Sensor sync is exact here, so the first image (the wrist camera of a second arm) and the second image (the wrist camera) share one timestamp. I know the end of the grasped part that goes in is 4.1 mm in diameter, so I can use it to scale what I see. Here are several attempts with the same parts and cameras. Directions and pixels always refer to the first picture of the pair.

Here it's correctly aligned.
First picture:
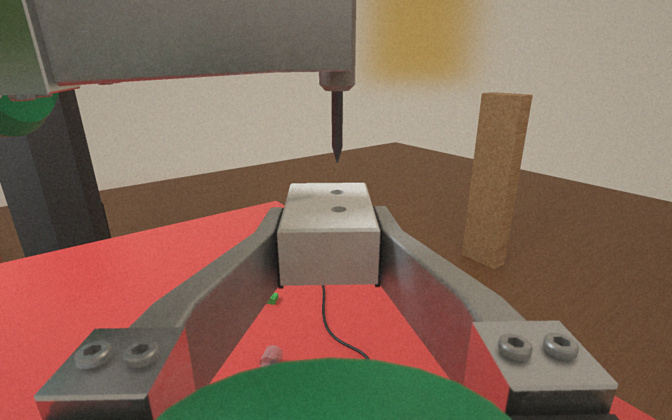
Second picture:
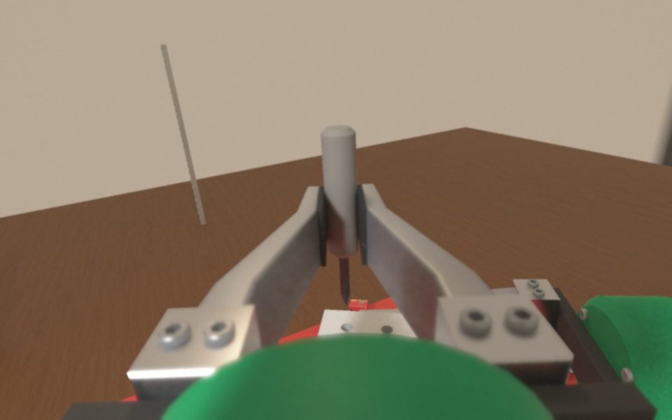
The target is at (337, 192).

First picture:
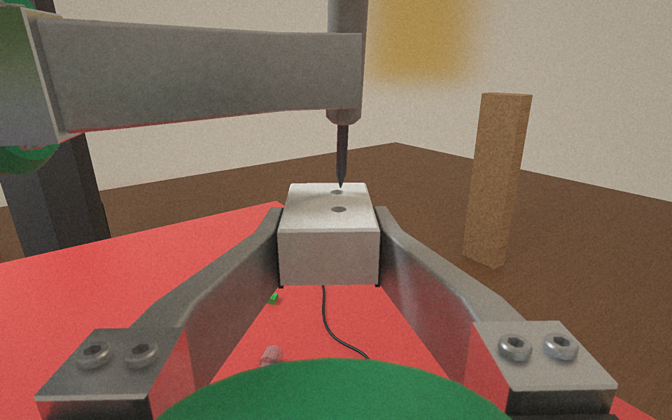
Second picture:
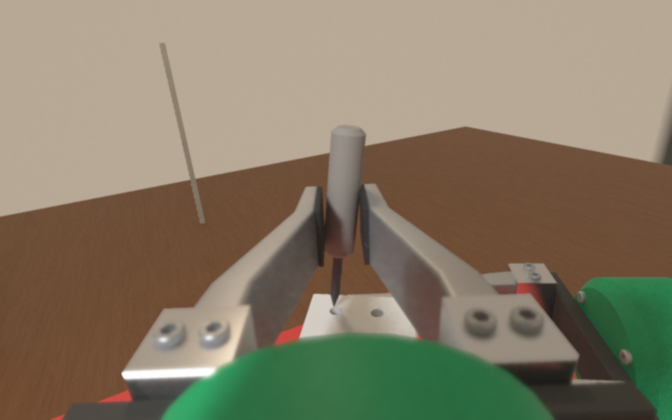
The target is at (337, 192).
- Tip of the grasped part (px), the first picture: (340, 187)
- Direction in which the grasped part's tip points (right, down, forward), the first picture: [-0.03, 0.88, 0.48]

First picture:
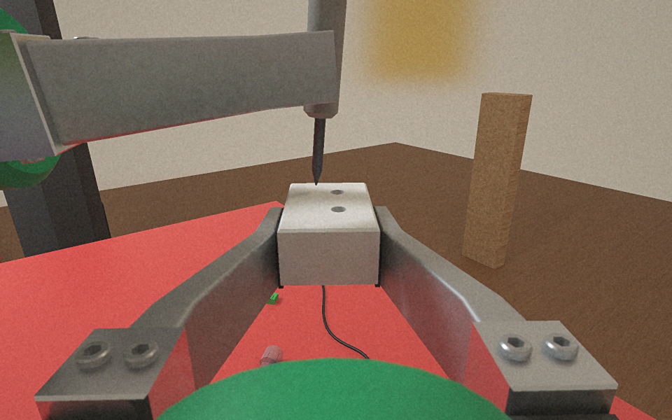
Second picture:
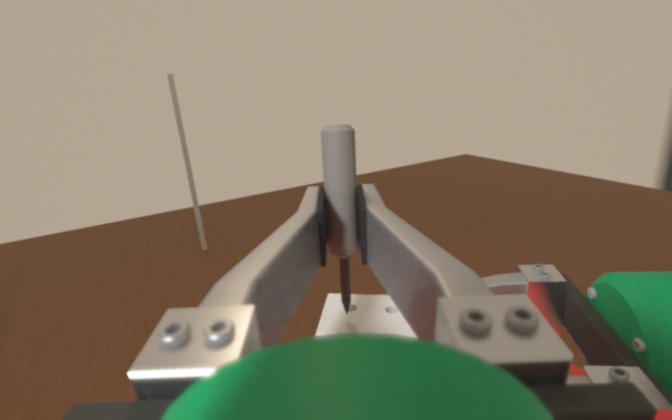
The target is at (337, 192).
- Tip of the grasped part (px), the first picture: (316, 185)
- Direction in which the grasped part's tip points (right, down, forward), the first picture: [-0.08, 0.93, 0.36]

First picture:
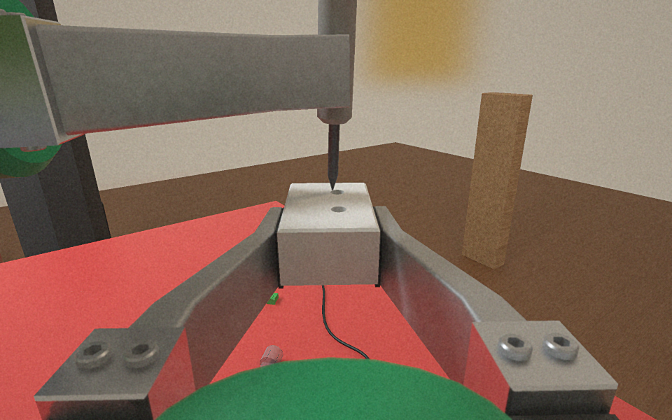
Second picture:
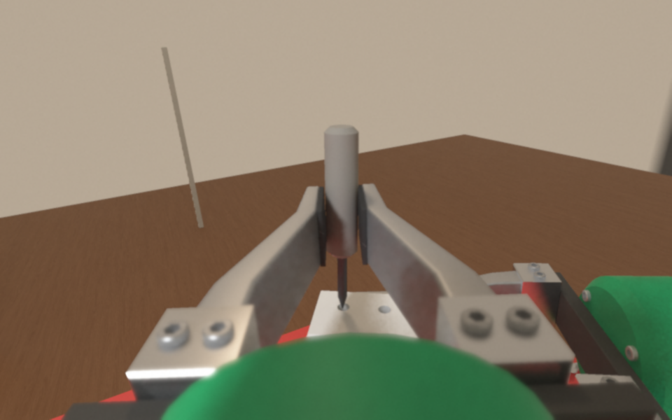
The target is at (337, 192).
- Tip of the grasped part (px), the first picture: (332, 190)
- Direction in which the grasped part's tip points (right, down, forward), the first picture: [-0.03, 0.92, 0.39]

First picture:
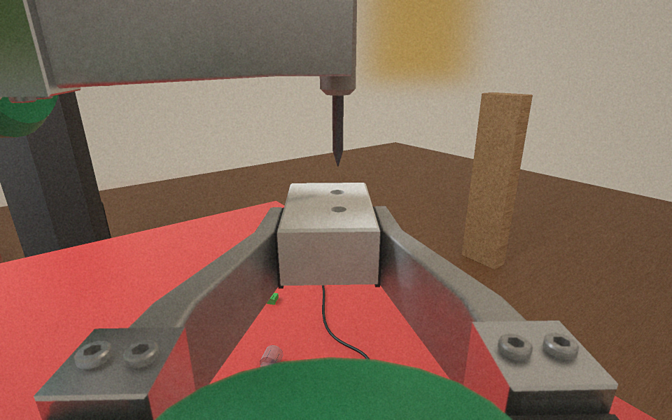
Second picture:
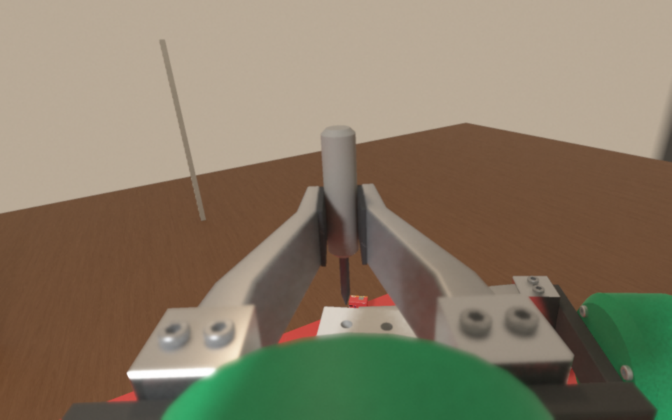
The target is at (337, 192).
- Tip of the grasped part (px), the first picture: (337, 166)
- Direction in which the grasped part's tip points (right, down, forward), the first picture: [0.00, 0.93, 0.37]
